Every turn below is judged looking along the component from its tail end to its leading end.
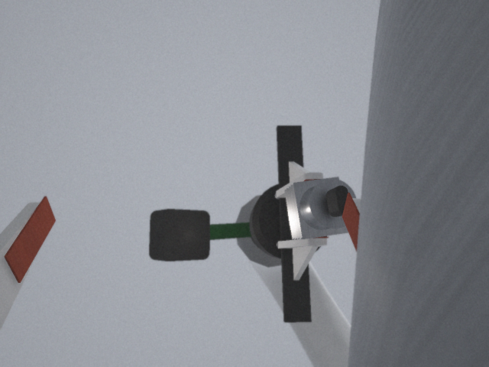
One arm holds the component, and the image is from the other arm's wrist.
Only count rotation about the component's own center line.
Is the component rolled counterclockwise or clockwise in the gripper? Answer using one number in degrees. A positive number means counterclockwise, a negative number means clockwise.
-7

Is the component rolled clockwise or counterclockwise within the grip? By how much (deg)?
7 deg clockwise

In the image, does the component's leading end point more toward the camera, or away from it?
Toward
